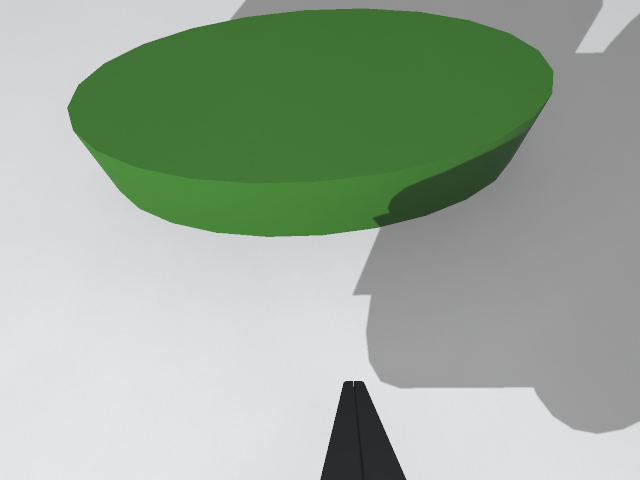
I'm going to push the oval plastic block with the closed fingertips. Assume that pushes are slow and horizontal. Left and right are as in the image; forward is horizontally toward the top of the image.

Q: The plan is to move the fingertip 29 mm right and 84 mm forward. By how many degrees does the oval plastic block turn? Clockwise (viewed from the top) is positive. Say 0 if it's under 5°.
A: -29

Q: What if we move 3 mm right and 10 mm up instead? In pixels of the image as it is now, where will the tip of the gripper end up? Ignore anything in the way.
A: (367, 381)
